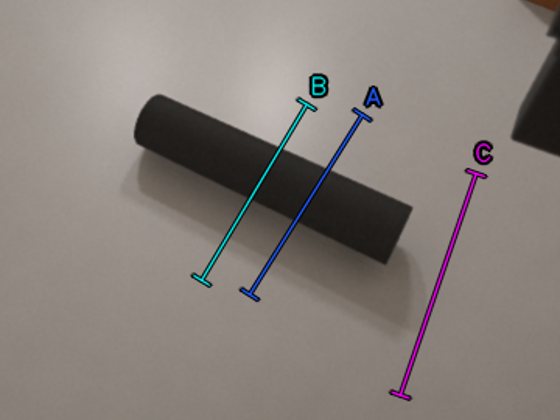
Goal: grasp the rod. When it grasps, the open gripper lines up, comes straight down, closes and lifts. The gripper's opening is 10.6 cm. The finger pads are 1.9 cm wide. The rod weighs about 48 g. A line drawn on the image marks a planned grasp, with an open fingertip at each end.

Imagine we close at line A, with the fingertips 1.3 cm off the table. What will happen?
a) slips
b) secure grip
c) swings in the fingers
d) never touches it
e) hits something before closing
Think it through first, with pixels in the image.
Open fingertips: (249, 294) and (362, 114)
Way in: clear.
The fingers overlap it by 1.1 cm from their tips.
Width at the pads: 2.4 cm
Once gripped, the pads press on it about 5° from head-on.
Weight: about 48 g
Center of mass: (265, 173), 2.1 cm horizontally from the middle of where it's gripped
The pads can hold that.
Answer: b
